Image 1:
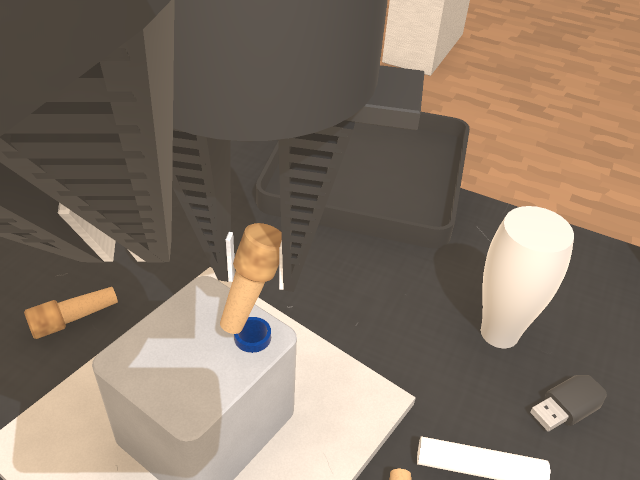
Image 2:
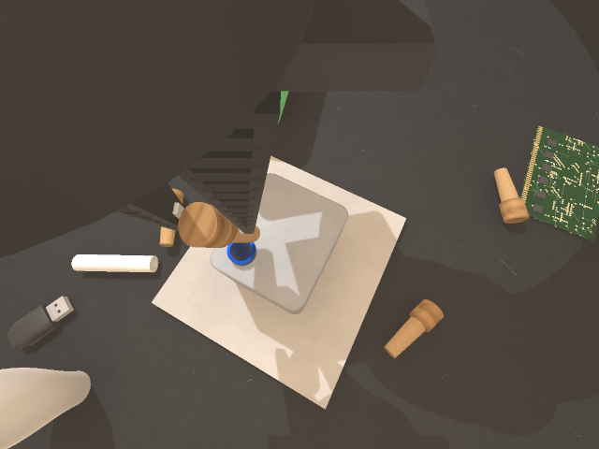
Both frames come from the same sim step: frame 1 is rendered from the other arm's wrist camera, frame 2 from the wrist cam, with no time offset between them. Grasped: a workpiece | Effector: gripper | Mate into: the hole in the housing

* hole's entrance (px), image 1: (252, 331)
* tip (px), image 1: (231, 325)
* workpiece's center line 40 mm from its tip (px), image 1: (263, 243)
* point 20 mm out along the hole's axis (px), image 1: (251, 297)
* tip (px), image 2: (251, 233)
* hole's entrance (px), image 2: (241, 250)
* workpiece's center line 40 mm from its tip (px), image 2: (201, 225)
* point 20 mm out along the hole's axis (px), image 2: (232, 238)
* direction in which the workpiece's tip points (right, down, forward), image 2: [0.28, 0.10, 0.96]
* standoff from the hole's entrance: 9.1 mm
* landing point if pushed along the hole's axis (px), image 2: (254, 238)
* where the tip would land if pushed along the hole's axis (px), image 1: (232, 340)

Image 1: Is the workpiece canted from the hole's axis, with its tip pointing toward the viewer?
yes

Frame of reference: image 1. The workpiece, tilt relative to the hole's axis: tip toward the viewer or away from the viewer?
toward

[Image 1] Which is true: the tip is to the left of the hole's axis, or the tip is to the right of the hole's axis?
left

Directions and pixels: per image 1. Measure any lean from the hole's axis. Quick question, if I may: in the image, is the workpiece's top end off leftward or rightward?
It is off 19° rightward.

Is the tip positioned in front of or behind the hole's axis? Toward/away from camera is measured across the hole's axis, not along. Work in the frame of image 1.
in front

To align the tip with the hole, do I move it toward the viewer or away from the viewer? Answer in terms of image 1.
away

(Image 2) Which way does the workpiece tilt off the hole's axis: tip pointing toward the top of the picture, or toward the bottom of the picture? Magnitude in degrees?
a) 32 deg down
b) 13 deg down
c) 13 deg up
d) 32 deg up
c
